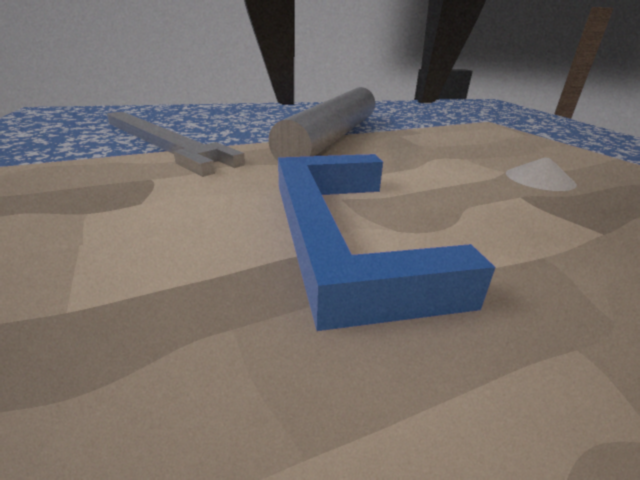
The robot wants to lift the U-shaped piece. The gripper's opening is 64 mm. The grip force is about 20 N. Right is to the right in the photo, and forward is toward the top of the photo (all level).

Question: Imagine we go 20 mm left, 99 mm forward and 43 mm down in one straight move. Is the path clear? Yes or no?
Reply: Yes
